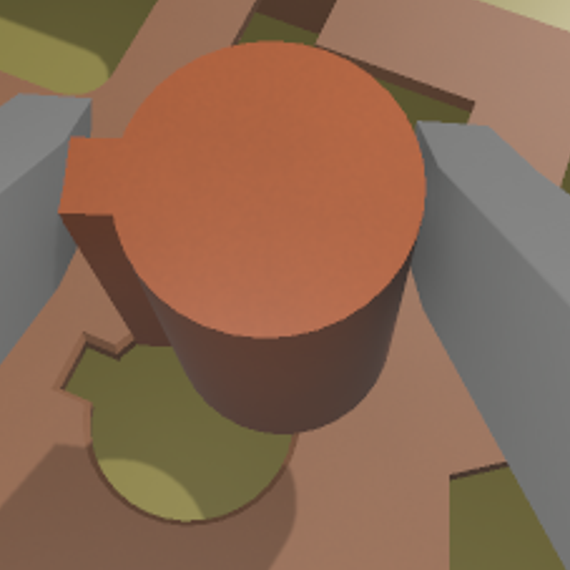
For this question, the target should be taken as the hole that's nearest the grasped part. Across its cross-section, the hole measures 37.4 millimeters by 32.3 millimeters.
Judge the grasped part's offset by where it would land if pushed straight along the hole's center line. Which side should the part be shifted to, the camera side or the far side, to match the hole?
The camera side, 6.8 mm.
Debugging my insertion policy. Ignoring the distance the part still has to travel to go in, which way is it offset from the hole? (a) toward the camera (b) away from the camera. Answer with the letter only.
b
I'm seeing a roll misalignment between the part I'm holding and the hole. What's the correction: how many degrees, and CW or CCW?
20° CW
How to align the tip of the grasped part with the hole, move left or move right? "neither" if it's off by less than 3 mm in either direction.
left
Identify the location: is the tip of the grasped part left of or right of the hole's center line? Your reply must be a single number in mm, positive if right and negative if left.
+13.5
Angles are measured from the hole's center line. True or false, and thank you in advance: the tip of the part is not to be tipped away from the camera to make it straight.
True
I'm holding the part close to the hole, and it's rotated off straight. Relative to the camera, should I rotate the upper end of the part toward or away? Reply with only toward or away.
away
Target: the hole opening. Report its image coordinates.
x=192, y=413
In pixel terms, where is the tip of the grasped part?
x=283, y=323
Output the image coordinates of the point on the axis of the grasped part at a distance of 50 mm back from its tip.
x=271, y=212
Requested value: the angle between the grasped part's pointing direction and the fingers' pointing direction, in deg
38°
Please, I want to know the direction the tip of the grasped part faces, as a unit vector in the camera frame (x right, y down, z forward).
[0.03, 0.42, 0.91]
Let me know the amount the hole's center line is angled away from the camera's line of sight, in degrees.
19°
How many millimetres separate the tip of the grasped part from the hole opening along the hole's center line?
21.0 mm
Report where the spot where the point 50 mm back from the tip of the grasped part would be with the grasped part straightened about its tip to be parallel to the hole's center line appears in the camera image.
x=302, y=147
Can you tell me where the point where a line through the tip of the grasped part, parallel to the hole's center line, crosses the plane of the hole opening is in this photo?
x=277, y=373
